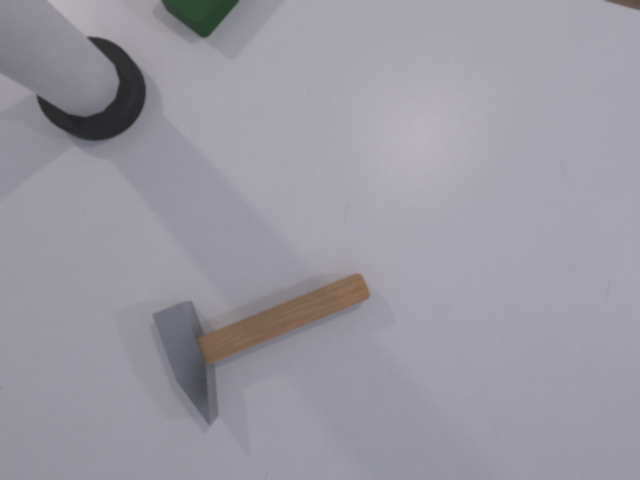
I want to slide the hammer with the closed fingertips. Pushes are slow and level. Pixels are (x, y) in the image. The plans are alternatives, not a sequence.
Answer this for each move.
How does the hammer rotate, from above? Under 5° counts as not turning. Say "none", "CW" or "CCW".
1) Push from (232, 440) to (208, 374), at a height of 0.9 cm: CW
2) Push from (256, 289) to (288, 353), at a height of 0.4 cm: CW
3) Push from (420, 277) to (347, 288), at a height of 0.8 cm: none
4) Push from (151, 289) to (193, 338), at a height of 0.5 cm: none
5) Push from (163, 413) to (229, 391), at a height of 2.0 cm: CCW
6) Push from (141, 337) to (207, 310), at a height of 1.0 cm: CW
